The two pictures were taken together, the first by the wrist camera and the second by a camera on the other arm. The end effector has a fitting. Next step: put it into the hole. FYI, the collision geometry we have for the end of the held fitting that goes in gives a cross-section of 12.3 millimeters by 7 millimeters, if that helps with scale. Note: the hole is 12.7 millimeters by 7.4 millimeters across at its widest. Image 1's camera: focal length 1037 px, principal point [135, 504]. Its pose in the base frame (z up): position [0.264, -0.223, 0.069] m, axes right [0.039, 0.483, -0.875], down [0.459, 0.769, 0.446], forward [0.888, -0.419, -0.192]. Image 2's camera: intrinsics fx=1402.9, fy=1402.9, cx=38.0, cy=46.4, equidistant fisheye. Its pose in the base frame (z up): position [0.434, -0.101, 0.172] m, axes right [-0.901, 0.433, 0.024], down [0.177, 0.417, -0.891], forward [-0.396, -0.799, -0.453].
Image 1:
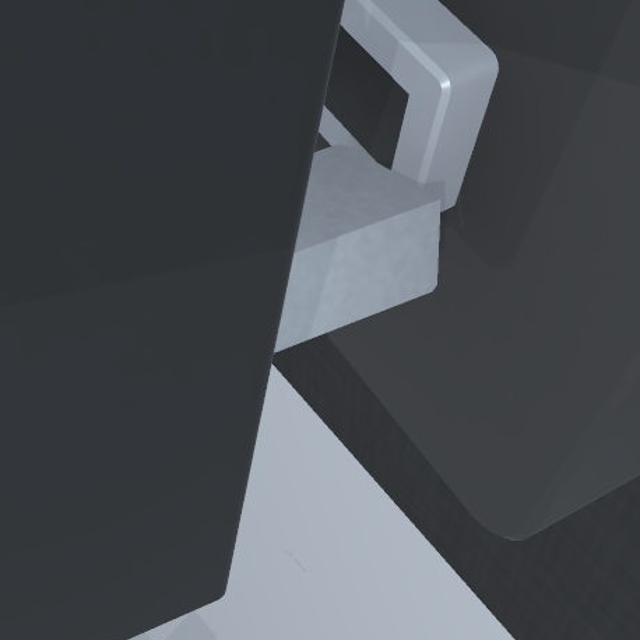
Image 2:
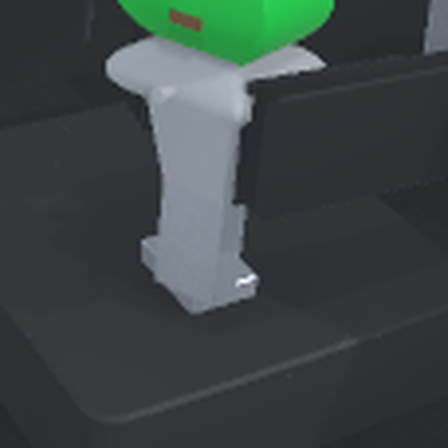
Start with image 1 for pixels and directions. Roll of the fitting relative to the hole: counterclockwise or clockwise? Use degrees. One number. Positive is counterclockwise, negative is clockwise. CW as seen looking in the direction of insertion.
22
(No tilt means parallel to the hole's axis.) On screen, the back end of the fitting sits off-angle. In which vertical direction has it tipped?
Up
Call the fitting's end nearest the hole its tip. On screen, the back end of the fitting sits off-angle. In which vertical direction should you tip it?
Down
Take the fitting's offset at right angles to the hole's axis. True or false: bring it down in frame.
False
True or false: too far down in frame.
True
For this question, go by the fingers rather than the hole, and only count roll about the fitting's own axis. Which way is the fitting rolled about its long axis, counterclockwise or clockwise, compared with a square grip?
Counterclockwise
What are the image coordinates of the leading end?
[390, 213]
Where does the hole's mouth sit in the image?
[347, 82]
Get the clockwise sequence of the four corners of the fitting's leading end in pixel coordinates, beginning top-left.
[346, 145], [440, 198], [437, 284], [348, 225]
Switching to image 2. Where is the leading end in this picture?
[194, 286]
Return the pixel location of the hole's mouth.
[199, 256]
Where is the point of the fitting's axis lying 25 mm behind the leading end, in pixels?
[208, 157]
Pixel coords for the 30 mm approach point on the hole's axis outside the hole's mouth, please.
[213, 110]
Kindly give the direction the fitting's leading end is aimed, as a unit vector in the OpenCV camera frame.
[-0.04, 0.92, 0.38]
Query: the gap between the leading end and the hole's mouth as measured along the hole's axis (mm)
1
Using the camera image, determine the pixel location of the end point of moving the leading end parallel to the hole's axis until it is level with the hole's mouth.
[194, 289]
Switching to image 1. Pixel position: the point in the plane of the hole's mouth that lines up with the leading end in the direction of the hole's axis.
[397, 210]
